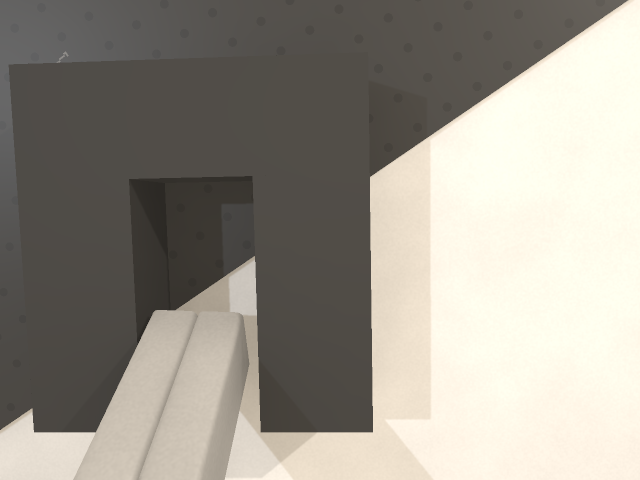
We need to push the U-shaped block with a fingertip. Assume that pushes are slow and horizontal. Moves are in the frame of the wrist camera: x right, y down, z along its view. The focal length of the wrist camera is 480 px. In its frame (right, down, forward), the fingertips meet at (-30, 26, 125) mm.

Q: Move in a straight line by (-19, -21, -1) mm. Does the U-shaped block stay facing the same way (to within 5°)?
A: No
